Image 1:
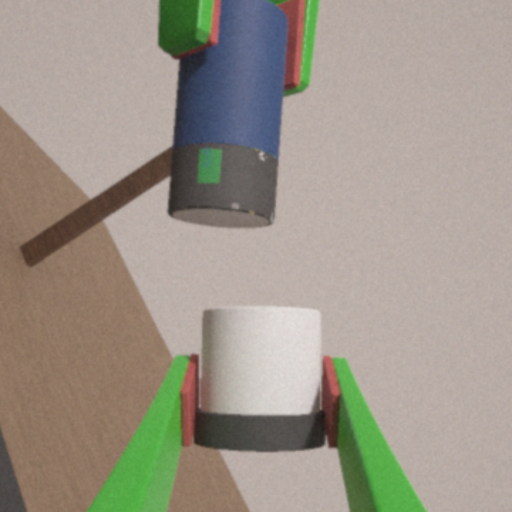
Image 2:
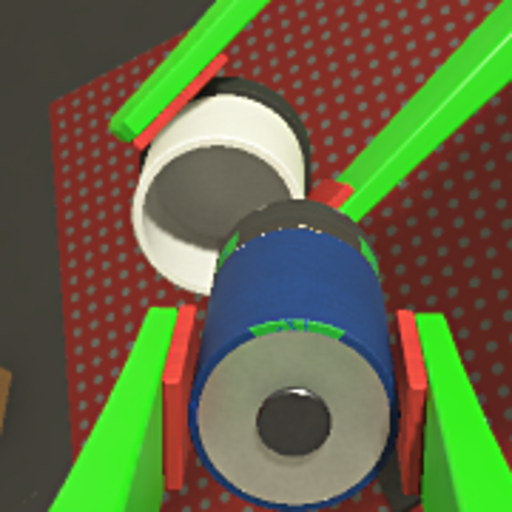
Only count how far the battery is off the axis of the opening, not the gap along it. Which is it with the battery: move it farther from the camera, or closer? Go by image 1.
Move it farther from the camera, 8.5 mm.
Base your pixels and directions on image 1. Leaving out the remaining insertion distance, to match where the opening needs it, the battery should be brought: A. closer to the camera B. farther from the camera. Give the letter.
B
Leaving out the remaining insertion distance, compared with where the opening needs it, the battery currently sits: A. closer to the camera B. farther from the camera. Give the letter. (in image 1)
A
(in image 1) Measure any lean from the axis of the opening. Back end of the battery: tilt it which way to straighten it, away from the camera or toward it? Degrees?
Away from the camera, 2°
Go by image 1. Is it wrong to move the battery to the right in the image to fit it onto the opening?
No
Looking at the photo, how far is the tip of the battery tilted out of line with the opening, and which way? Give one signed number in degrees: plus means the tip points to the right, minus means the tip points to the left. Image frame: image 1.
-3°
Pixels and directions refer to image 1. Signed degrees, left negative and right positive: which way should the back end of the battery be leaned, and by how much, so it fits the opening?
-3°
